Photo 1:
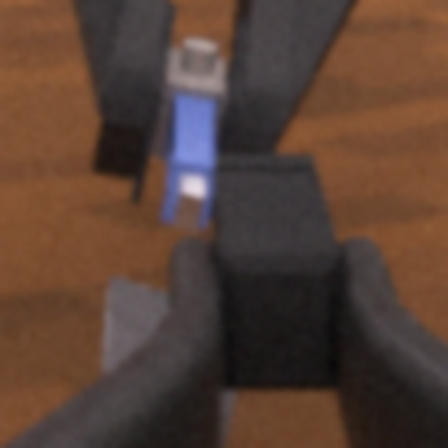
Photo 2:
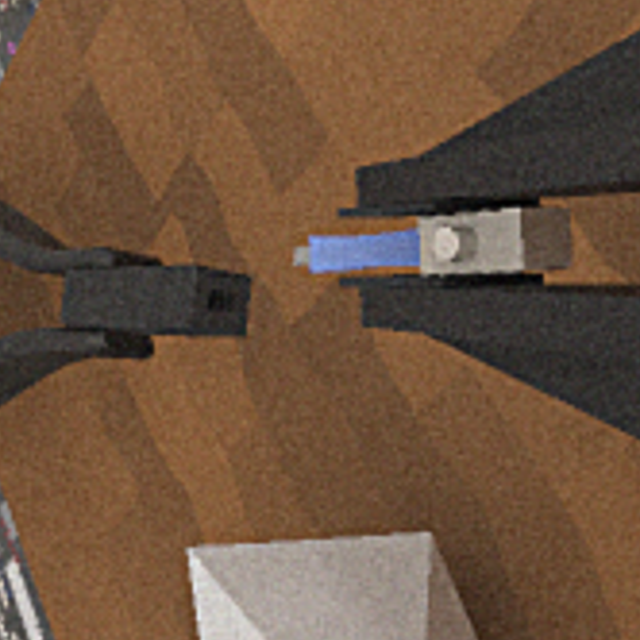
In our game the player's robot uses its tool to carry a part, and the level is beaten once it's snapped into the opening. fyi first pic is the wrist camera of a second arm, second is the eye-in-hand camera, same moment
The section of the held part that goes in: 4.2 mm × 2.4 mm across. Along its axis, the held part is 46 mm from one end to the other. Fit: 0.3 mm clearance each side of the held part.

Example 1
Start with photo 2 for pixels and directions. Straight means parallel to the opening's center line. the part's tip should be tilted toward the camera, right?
yes
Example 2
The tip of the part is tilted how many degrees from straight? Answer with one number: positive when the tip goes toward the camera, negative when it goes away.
-5°
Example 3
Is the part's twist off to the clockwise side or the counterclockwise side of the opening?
counterclockwise
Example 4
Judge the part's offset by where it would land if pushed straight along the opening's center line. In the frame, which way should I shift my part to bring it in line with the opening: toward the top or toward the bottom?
bottom
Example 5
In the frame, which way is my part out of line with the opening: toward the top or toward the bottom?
top
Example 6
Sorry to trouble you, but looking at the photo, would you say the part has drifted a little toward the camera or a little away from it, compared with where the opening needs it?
away
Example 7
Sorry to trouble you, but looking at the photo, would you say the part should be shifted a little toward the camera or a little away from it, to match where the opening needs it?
toward
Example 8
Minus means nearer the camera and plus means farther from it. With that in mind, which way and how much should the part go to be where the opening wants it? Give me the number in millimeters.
-4.9 mm
